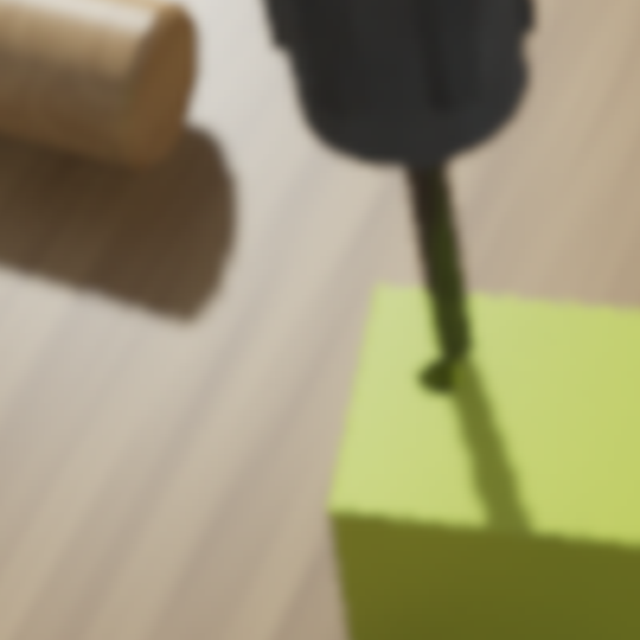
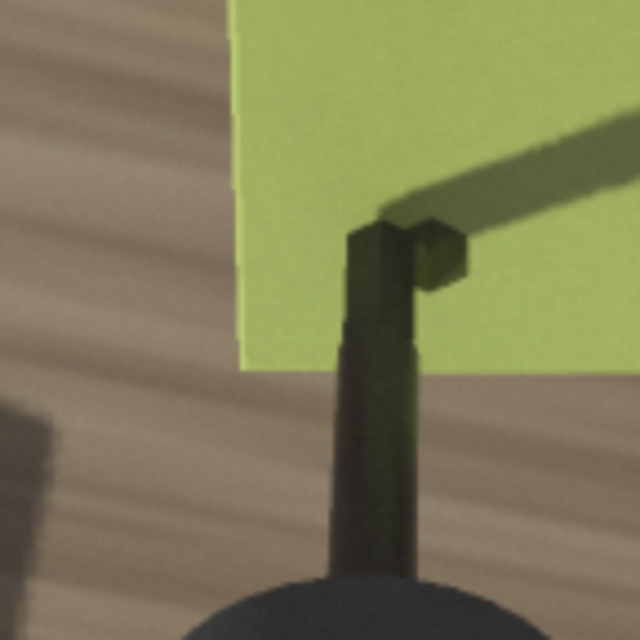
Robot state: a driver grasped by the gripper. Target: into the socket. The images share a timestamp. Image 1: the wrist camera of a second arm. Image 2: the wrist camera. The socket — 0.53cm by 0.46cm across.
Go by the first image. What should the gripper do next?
Tilt the driver's tail end 4° right, pivoting on its tip. Shift the driver 2 mm left and 3 mm to the near side. Then push it straight in.
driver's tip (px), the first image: [455, 348]
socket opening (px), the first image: [438, 377]
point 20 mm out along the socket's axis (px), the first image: [430, 252]
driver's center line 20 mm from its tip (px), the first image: [434, 219]
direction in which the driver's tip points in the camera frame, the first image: [0.10, 0.60, 0.79]
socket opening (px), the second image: [430, 256]
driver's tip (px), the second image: [380, 247]
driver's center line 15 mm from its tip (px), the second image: [376, 416]
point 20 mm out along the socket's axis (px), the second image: [437, 464]
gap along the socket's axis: 1 mm
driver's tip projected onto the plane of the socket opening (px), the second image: [380, 236]
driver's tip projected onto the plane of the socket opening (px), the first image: [455, 355]
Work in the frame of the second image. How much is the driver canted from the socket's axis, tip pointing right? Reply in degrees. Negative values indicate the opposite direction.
1
